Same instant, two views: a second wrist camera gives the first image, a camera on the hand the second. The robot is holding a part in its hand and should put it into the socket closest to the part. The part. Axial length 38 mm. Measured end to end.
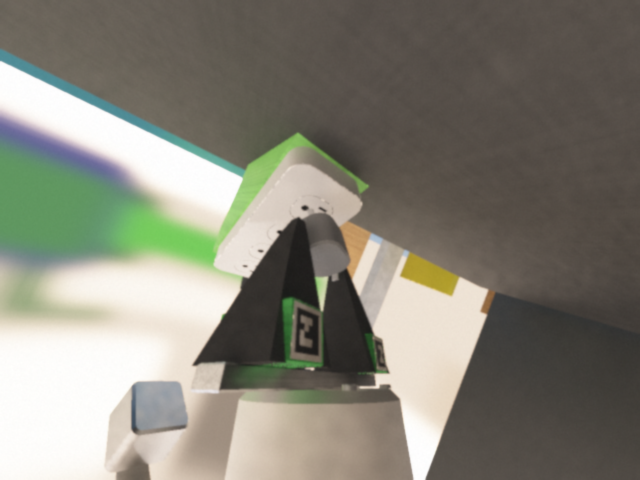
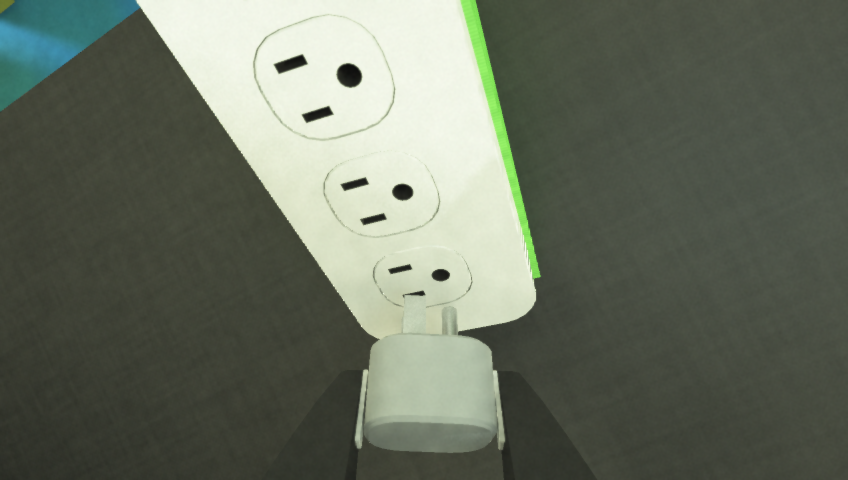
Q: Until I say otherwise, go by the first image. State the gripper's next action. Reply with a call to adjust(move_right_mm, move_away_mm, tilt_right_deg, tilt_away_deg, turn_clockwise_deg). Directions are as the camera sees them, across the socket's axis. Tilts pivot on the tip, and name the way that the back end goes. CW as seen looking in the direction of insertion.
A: adjust(-2.0, 4.1, -7, 4, -24)
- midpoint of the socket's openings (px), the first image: [311, 211]
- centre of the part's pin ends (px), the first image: [314, 216]
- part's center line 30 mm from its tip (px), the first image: [322, 250]
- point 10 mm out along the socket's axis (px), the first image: [311, 222]
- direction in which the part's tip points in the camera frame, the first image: [-0.16, -0.75, 0.65]
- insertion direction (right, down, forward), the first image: [-0.04, -0.80, 0.59]
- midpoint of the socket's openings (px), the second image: [422, 279]
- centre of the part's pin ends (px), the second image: [430, 308]
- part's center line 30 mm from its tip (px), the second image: [429, 406]
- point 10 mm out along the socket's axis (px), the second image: [422, 304]
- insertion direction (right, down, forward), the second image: [0.01, -0.69, 0.73]
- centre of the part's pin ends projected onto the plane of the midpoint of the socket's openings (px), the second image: [430, 287]
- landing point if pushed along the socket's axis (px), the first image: [314, 207]
